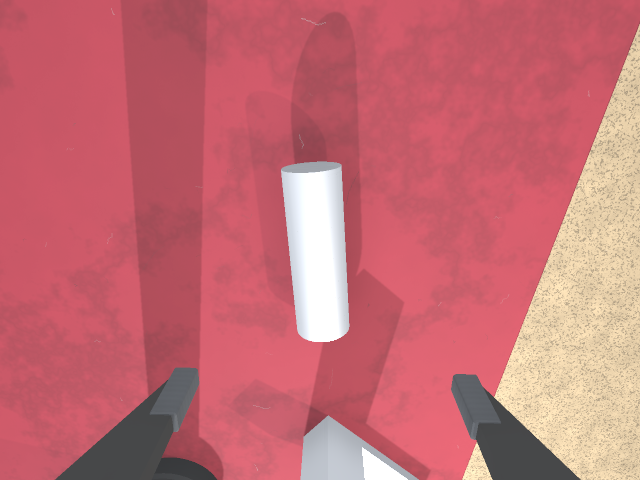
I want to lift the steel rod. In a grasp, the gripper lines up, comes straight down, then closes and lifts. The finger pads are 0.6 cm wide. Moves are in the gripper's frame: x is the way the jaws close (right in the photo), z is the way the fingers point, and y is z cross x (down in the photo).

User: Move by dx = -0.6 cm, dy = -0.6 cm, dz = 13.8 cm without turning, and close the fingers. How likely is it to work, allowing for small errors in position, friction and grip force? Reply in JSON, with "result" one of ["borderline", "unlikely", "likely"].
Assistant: {"result": "likely"}
